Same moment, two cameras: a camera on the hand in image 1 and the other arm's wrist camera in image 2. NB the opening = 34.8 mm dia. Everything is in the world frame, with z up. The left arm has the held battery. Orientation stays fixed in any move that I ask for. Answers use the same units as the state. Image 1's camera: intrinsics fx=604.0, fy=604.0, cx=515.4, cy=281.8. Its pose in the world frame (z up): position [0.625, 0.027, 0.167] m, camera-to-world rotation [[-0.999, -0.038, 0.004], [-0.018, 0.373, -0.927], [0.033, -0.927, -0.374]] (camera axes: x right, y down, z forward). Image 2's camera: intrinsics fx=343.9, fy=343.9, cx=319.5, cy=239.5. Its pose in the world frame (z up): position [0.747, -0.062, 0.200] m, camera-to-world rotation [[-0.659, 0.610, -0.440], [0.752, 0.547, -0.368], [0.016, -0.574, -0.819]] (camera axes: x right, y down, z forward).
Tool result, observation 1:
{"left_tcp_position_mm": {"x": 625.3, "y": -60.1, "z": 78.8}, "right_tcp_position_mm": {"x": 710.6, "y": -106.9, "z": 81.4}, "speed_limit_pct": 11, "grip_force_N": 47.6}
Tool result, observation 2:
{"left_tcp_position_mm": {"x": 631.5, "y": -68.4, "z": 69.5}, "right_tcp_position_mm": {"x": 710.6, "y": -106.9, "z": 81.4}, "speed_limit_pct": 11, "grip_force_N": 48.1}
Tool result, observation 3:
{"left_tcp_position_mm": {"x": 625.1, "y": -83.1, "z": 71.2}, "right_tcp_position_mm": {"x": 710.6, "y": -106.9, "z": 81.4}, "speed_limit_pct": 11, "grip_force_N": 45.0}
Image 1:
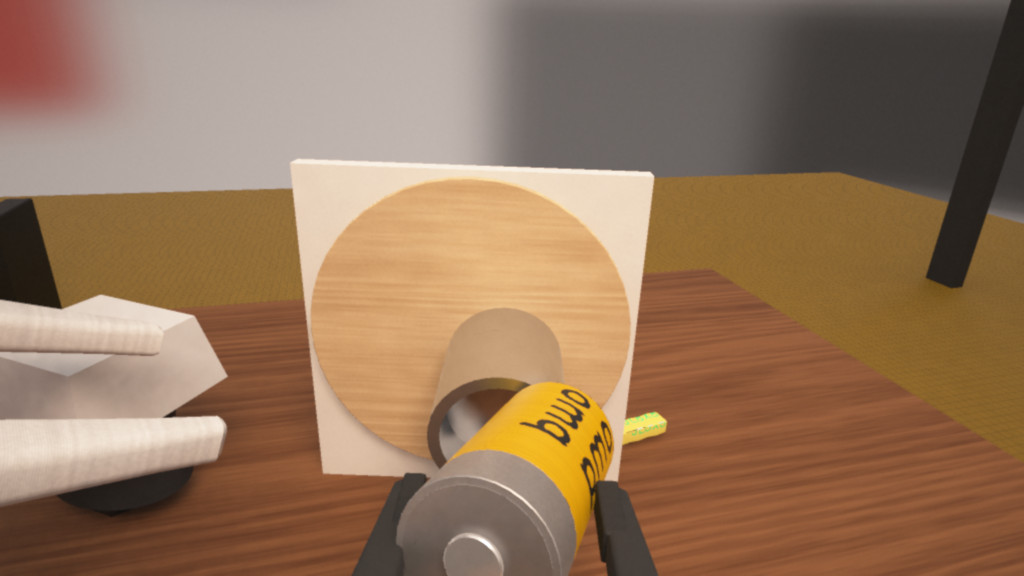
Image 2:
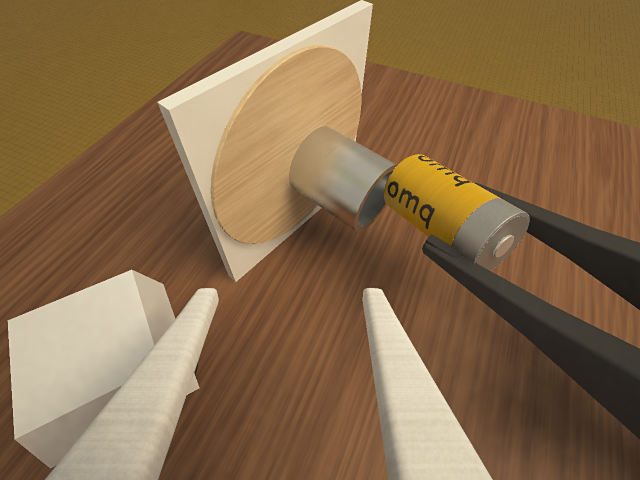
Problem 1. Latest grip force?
45.0 N
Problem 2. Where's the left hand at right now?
{"x": 625.1, "y": -83.1, "z": 71.2}
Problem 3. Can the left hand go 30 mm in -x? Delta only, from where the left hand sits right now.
{"x": -30.0, "y": 0.0, "z": 0.0}
